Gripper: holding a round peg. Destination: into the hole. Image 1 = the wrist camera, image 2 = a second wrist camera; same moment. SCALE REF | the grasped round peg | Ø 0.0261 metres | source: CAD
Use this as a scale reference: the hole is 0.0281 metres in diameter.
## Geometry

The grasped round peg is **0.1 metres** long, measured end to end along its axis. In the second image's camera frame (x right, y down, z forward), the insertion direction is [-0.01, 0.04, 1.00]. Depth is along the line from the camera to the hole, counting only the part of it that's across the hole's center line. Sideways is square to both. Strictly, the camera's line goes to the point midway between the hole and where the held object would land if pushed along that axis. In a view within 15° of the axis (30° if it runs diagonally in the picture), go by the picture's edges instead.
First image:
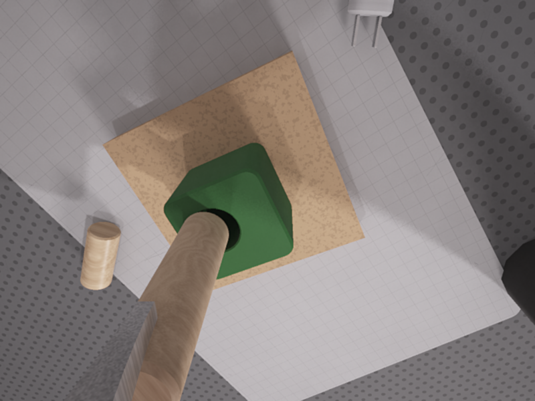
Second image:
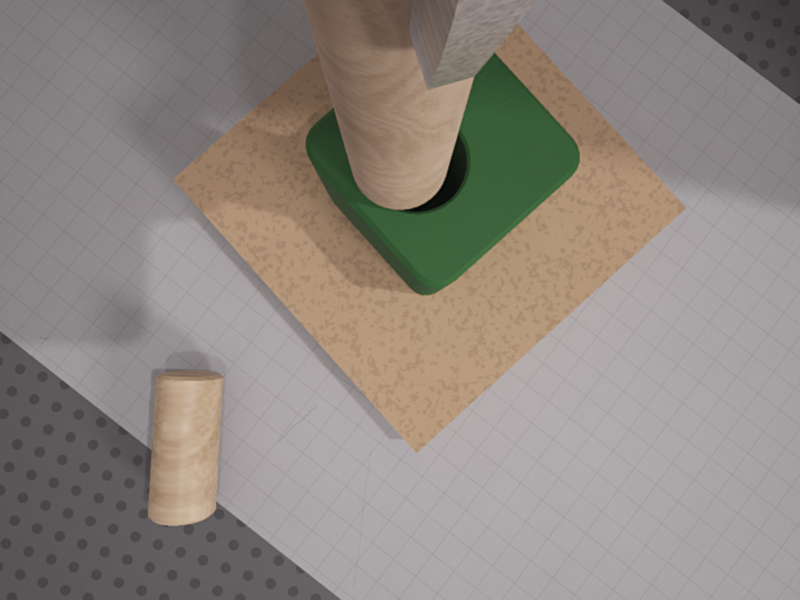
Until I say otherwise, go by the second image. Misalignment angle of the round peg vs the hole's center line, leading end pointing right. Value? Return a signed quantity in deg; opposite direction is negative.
1
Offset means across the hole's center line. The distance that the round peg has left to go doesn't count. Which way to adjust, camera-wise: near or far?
Far.
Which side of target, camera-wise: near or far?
Near.
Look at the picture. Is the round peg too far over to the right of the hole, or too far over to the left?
left
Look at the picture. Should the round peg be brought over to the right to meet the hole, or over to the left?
right
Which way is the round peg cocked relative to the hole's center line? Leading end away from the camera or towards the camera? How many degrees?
2° towards
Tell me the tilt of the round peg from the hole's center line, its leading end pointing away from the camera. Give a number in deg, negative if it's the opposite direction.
-2
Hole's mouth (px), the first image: [215, 231]
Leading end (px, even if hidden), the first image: [206, 231]
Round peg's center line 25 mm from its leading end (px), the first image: [195, 255]
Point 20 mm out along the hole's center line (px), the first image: [207, 251]
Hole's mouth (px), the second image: [416, 160]
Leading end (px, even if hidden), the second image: [399, 164]
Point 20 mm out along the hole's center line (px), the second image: [420, 134]
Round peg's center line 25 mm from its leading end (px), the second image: [399, 127]
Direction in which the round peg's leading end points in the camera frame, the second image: [0.00, 0.07, 1.00]
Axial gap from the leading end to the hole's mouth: 0.5 mm
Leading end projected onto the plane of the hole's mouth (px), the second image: [399, 165]
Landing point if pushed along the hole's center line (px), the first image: [206, 230]
